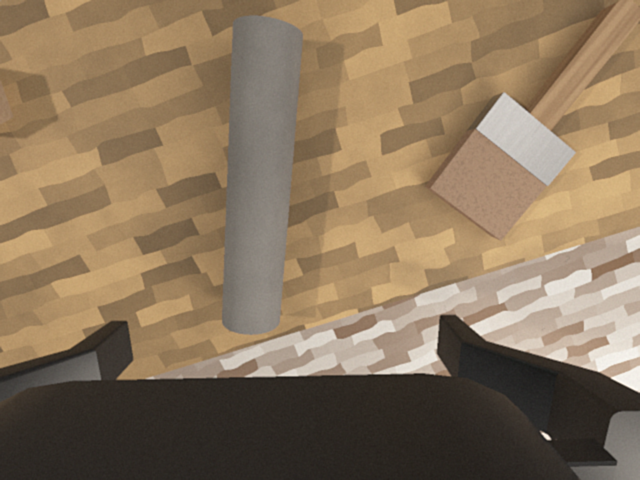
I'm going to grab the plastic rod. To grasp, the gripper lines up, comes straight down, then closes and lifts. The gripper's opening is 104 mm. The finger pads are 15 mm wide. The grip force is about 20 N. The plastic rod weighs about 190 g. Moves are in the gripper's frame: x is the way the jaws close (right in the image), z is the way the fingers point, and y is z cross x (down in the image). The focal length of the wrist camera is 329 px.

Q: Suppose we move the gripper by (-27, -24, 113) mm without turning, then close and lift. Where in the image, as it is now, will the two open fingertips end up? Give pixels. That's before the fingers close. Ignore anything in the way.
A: (177, 215) and (336, 213)

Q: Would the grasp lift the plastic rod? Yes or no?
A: Yes

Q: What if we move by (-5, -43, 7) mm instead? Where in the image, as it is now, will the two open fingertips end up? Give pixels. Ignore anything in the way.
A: (109, 210) and (425, 206)

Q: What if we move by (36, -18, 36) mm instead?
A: (253, 257) and (491, 254)
